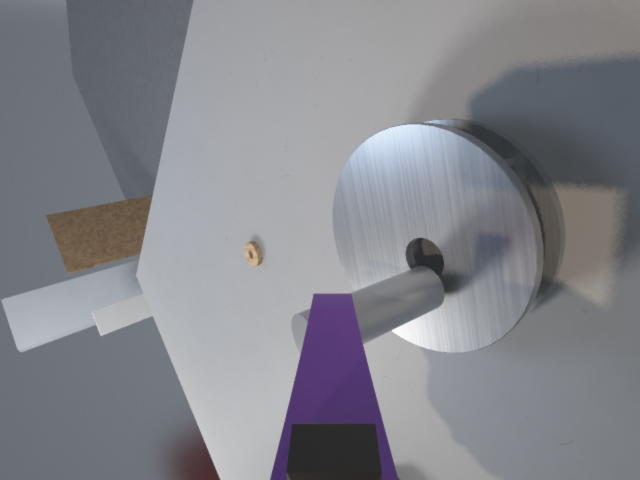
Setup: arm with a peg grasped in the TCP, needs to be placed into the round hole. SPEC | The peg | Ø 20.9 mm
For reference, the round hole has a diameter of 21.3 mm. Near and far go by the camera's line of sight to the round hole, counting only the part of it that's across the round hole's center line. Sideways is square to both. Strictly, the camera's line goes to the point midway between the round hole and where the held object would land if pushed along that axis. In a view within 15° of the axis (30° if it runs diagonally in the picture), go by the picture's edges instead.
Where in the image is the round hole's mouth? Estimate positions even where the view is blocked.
[423, 259]
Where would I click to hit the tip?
[426, 287]
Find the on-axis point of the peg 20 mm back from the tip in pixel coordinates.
[395, 301]
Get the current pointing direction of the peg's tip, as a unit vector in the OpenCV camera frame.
[0.83, -0.23, 0.50]
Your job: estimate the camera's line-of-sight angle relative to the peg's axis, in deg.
47.7
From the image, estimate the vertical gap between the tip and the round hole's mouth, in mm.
5
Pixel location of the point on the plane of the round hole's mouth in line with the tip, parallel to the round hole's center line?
[432, 283]
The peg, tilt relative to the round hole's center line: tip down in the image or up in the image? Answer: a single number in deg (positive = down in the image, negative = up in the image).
5.7
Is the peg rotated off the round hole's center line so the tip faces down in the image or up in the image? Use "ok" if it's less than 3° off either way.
down
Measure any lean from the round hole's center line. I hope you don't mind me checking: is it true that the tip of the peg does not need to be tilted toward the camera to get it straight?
Yes
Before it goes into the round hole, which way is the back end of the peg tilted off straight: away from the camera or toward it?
The back end is tilted 5.9° away from the camera.
